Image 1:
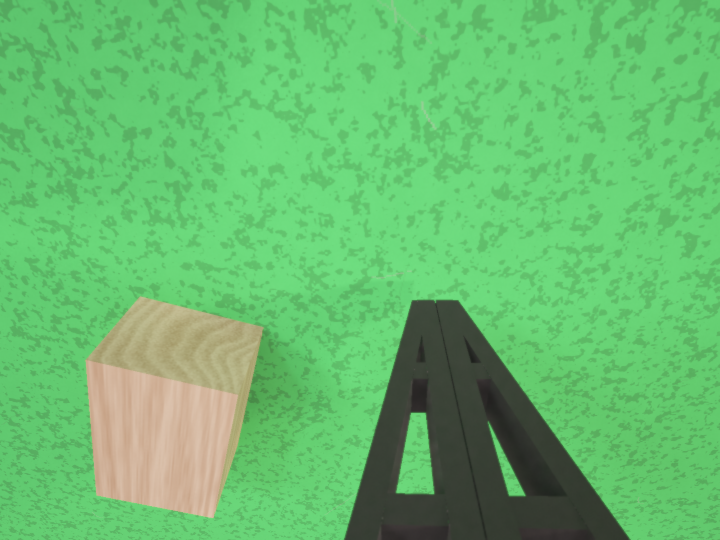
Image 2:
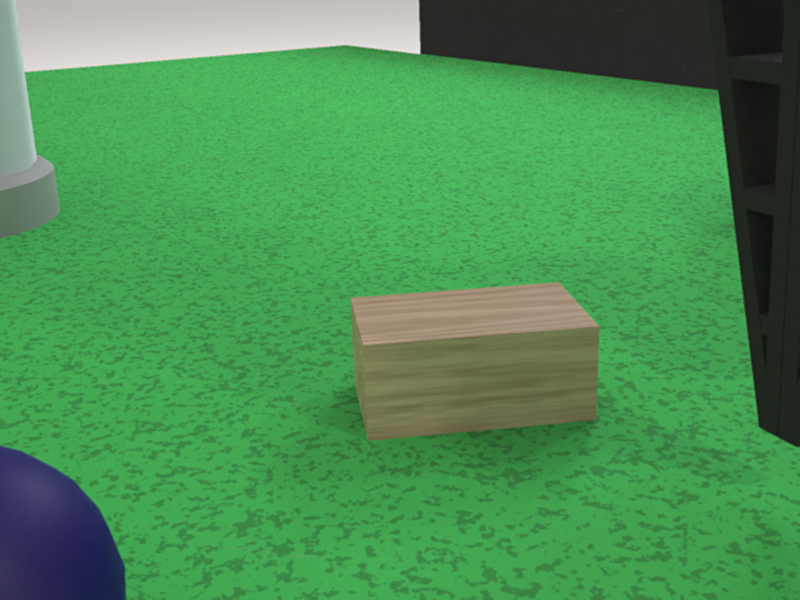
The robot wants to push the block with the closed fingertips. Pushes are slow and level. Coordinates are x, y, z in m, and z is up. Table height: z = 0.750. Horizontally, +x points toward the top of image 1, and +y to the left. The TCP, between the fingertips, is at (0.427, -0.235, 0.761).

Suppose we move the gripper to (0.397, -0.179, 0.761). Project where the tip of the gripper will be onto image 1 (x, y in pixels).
(186, 406)

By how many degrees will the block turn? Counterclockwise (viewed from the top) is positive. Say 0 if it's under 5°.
19
